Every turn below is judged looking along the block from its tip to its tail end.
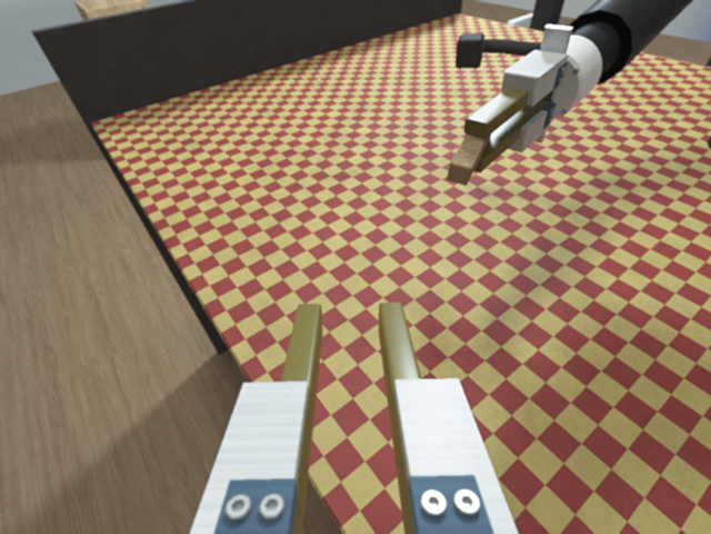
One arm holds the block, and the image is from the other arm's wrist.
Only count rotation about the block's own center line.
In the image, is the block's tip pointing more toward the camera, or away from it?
toward

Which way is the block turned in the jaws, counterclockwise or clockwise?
clockwise
